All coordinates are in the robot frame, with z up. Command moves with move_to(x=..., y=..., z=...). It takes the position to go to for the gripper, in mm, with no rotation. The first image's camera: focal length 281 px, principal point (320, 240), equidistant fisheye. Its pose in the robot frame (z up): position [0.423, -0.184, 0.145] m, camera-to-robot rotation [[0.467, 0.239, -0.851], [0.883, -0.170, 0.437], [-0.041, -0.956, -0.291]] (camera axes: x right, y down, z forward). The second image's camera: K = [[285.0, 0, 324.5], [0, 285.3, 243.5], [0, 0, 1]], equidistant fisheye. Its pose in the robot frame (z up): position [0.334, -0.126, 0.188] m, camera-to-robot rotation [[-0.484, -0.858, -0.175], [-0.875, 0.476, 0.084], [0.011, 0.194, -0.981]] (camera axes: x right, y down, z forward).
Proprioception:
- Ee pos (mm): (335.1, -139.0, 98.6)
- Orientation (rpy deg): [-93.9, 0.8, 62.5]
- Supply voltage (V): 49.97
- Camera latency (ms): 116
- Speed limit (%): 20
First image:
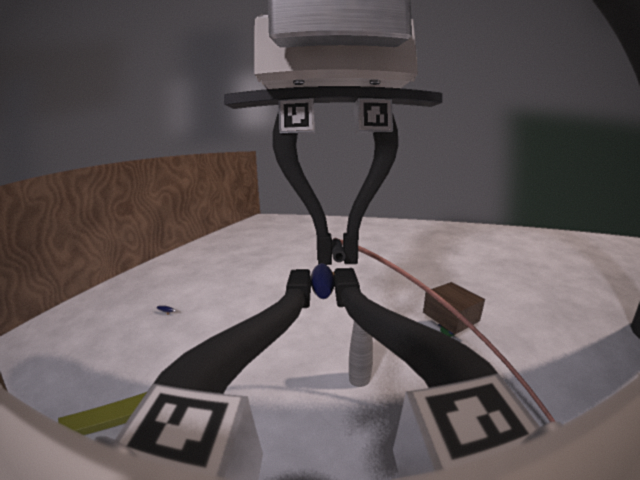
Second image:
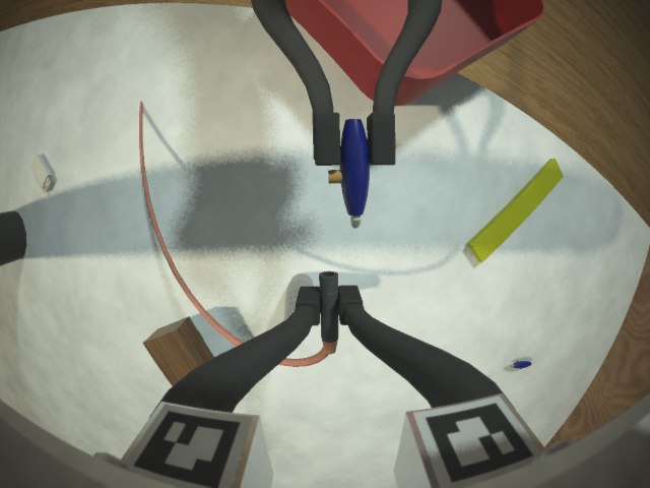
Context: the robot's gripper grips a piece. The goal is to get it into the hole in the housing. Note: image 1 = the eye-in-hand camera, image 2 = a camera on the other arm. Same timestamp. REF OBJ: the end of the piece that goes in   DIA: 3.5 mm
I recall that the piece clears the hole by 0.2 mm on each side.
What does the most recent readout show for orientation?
[-93.9, 0.8, 62.5]

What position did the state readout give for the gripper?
(335.1, -139.0, 98.6)

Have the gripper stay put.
move_to(x=335.1, y=-139.0, z=98.6)

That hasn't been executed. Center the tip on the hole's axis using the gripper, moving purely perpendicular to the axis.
move_to(x=339.4, y=-130.8, z=97.9)
